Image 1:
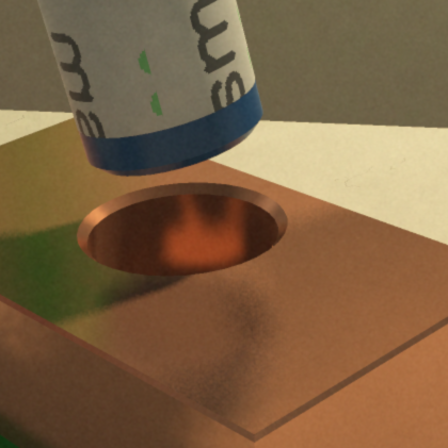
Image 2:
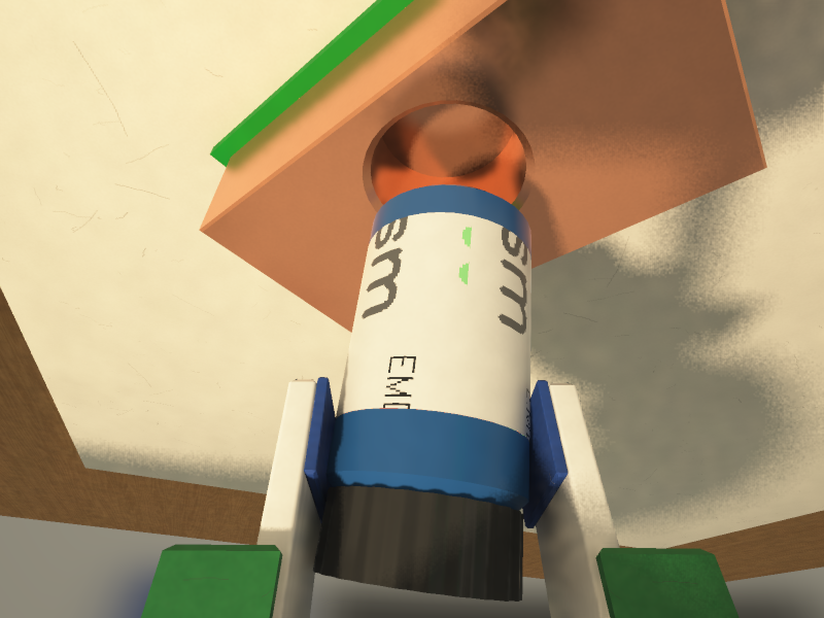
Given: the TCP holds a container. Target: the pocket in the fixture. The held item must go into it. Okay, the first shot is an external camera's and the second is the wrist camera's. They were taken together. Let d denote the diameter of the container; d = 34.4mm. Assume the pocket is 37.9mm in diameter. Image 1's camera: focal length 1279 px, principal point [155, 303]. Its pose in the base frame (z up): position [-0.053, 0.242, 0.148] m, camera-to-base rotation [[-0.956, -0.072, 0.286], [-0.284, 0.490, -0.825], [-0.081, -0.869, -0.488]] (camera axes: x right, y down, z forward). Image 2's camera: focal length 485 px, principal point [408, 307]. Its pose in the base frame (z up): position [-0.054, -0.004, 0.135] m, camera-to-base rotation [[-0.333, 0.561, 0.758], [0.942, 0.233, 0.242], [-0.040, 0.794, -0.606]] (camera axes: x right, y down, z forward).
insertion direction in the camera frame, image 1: [0.08, 0.87, 0.49]
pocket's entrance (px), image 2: [447, 180]
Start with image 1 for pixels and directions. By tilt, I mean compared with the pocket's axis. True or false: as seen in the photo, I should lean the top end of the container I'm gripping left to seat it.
False
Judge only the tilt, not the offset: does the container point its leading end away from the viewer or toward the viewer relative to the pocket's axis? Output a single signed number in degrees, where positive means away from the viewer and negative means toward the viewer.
-4
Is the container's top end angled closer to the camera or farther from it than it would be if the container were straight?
It's angled farther from the camera.
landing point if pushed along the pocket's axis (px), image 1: [183, 227]
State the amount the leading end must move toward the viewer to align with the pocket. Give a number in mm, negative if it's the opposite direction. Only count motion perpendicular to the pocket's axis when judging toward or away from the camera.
-0.6
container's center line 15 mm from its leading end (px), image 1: [156, 68]
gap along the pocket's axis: 17.8 mm
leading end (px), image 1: [176, 143]
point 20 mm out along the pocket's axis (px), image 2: [448, 239]
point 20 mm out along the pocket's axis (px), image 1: [174, 131]
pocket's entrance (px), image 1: [181, 225]
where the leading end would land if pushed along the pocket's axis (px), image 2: [450, 180]
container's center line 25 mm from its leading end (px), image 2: [440, 334]
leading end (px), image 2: [451, 231]
